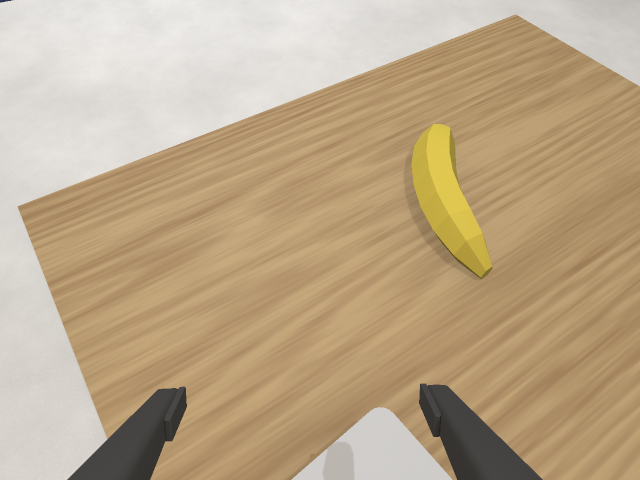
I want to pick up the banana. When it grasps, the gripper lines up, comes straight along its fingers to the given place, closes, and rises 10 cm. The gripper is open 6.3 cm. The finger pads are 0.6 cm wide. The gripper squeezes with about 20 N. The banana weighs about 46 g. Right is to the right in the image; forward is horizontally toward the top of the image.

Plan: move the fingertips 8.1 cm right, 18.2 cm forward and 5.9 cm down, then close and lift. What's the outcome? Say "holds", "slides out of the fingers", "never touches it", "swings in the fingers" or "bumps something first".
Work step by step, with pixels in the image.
Open fingertips: (392, 130) and (495, 130)
Their height above the table: 3.7 cm
Way in: clear.
Between the pads: nothing. They close 1.3 cm to the side of it.
Answer: never touches it
